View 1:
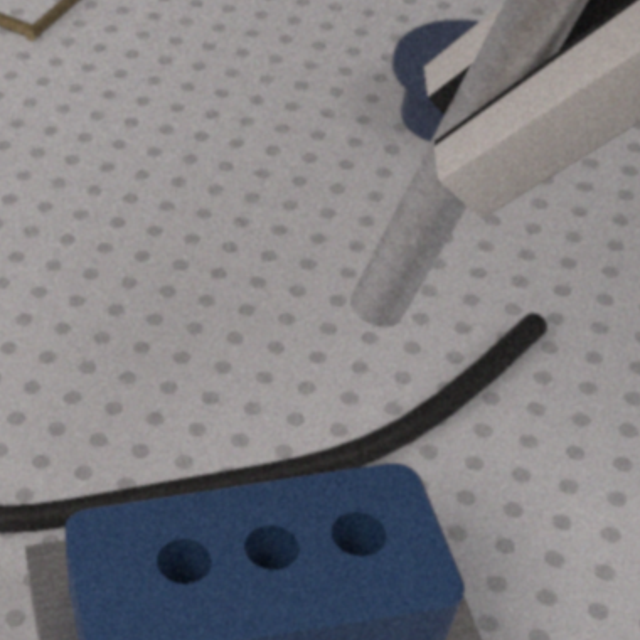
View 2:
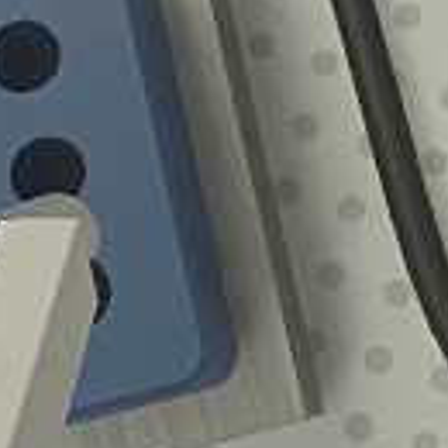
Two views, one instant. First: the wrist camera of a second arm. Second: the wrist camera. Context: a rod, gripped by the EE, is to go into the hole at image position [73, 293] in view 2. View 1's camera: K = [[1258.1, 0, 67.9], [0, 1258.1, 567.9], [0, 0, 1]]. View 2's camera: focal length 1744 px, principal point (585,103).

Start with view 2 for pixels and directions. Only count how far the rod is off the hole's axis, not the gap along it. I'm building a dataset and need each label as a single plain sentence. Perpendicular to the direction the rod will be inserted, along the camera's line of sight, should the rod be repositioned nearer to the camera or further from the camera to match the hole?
It should be repositioned further from the camera.
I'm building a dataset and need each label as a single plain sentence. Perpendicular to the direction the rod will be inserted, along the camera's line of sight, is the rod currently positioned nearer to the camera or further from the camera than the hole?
It is positioned nearer to the camera.
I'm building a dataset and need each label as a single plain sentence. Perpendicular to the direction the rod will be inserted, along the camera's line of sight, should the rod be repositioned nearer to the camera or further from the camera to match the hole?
It should be repositioned further from the camera.
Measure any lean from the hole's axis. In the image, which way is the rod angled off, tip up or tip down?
Tip up
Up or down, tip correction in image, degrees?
Down 13°
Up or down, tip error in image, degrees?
Up 13°
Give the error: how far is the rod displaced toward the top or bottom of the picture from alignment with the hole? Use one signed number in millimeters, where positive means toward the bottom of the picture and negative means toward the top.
-5.6 mm
